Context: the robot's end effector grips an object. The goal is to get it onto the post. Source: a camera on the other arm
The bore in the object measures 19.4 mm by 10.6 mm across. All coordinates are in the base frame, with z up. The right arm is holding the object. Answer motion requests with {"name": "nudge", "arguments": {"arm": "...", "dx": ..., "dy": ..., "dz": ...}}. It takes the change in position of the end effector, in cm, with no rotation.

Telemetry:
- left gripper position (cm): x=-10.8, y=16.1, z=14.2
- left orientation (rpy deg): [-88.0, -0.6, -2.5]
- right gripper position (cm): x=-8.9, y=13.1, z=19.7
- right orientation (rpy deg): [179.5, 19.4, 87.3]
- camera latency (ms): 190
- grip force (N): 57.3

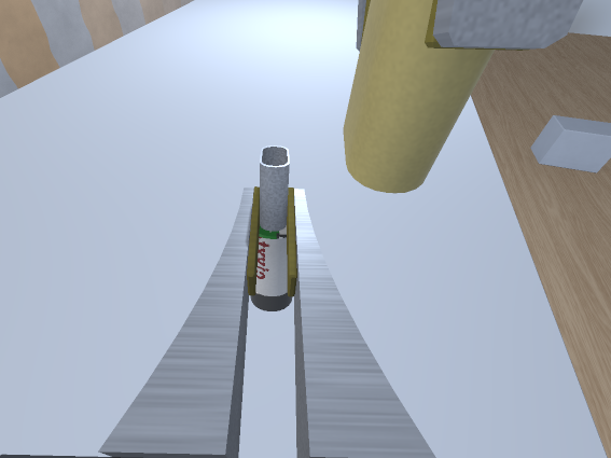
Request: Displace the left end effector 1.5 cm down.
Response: {"name": "nudge", "arguments": {"arm": "left", "dx": 0.0, "dy": 0.0, "dz": -1.5}}
